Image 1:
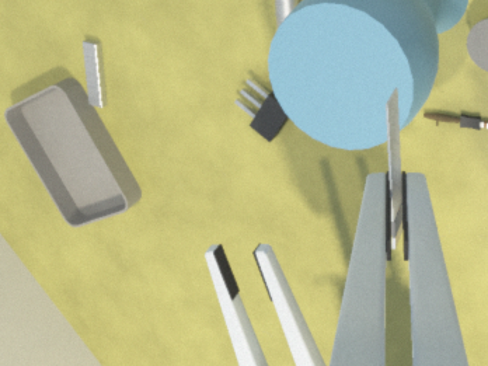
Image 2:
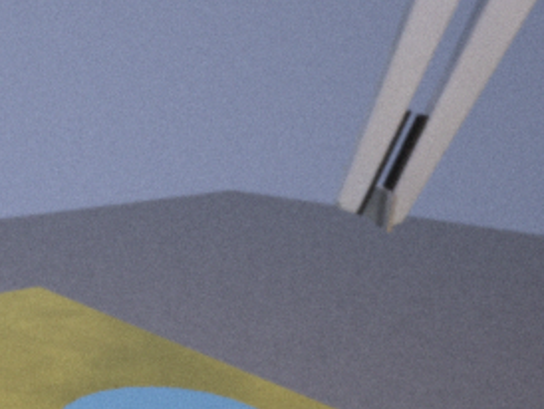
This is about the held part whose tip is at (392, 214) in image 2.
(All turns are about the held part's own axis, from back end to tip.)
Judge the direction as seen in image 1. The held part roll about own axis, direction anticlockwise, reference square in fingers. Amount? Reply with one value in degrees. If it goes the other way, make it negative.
-17
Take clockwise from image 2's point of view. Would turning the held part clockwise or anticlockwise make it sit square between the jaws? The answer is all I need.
clockwise
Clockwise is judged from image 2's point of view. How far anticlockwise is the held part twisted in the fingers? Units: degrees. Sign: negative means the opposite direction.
17
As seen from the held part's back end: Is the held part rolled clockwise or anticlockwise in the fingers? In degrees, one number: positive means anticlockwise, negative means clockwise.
-17
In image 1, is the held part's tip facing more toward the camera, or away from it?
away
